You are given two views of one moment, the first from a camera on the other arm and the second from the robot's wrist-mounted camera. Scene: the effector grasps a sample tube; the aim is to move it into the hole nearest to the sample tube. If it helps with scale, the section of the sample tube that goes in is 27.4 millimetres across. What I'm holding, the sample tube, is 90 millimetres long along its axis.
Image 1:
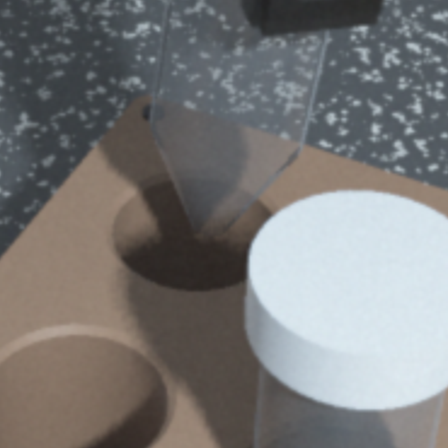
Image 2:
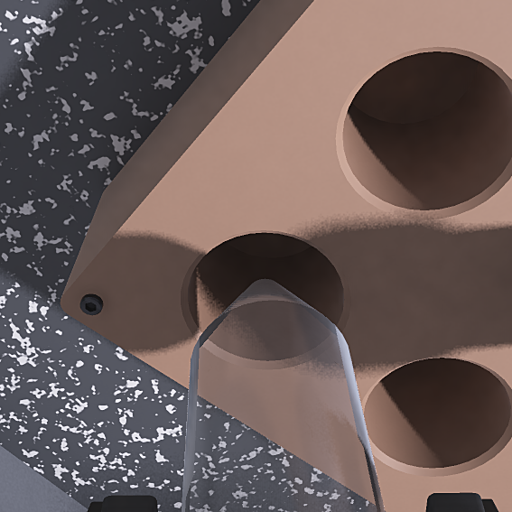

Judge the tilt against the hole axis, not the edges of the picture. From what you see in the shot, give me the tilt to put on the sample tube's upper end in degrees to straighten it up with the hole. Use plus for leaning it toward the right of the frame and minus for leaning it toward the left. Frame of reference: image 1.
-5°
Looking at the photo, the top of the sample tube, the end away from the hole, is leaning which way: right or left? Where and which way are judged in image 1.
right
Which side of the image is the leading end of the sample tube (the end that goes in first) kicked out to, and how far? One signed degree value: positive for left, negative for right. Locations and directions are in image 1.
5°
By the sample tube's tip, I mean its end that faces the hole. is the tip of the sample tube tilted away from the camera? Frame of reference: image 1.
yes
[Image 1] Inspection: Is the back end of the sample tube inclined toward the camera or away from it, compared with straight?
The back end is inclined 3° toward the camera.
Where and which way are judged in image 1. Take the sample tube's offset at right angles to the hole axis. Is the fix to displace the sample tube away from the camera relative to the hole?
No
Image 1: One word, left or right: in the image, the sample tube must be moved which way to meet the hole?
left
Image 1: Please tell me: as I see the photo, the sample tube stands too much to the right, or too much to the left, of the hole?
Too much to the right
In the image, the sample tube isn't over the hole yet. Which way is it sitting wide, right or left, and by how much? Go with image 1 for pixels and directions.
Right, 2.4 mm
